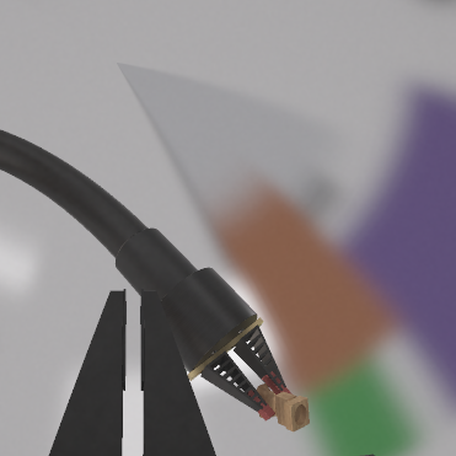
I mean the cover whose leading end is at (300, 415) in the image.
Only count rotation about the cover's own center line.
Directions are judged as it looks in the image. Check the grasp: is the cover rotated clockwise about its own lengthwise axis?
yes
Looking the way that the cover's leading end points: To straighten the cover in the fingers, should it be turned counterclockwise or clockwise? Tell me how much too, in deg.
clockwise, 19 degrees
